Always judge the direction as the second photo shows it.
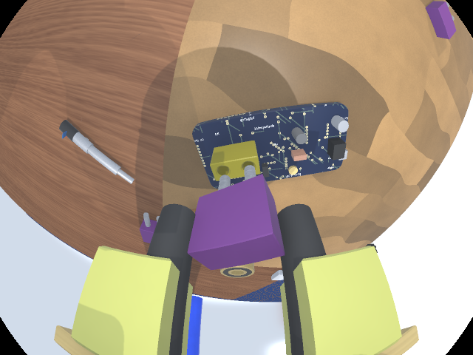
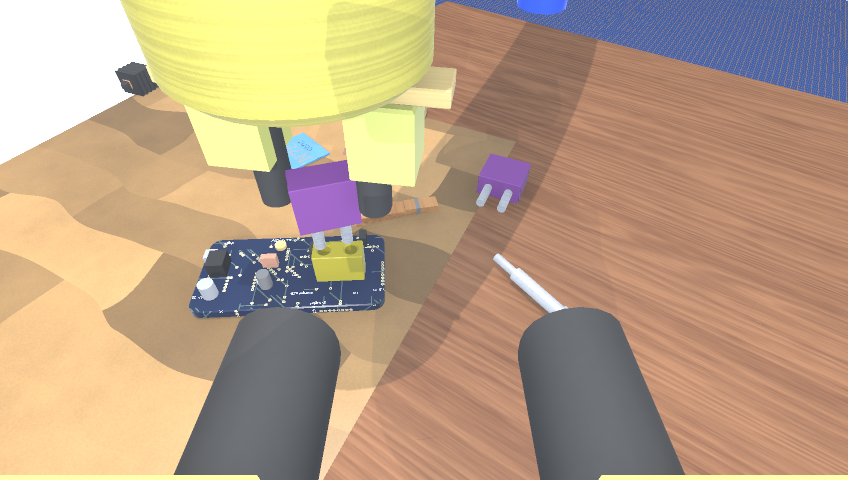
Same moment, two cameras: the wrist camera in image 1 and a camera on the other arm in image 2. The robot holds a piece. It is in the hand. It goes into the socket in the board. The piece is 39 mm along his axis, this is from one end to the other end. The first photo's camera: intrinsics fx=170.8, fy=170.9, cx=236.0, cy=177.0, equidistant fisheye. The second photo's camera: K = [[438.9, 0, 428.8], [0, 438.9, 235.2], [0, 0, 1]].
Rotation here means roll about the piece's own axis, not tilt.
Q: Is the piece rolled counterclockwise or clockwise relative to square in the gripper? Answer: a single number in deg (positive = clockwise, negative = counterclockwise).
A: -26

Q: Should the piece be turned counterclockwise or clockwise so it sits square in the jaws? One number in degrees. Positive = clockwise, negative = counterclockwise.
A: +26
